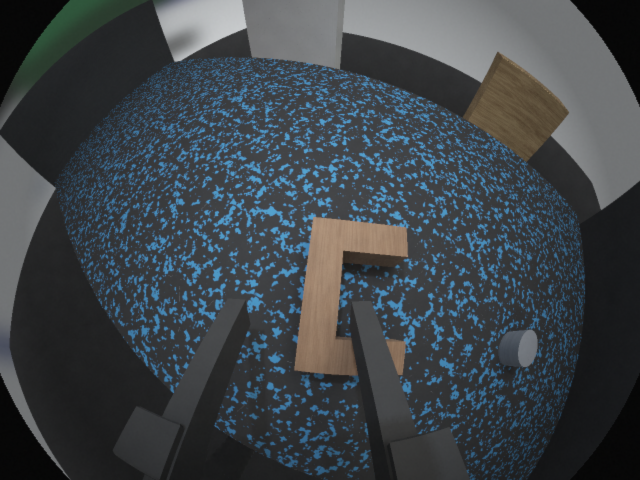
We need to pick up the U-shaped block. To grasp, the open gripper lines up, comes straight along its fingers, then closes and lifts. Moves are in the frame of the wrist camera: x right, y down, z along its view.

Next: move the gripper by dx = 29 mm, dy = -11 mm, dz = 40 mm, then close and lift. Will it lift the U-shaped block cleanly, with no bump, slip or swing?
Yes

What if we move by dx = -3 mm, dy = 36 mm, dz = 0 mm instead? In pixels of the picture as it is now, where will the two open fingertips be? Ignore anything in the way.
(248, 355) and (343, 358)

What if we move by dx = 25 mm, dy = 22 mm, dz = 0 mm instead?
(285, 343) and (383, 340)

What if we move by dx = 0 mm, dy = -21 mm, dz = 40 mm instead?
(262, 274) and (344, 274)
